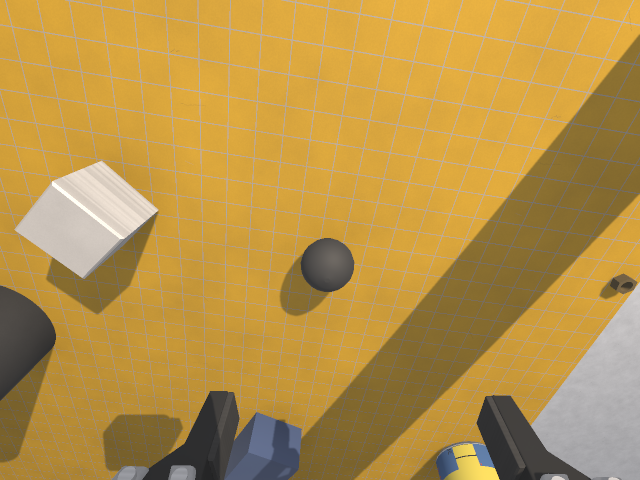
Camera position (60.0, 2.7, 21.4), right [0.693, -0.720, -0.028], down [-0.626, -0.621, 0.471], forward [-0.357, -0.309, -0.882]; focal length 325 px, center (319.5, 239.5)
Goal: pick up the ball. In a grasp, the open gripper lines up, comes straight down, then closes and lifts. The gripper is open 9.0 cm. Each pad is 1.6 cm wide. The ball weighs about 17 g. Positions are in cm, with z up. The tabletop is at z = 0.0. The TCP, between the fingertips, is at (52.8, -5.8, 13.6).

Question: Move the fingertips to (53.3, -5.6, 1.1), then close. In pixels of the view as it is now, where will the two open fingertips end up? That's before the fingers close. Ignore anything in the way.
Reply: (283, 237) and (411, 237)

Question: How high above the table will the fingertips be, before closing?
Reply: 1.1 cm

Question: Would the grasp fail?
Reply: Yes
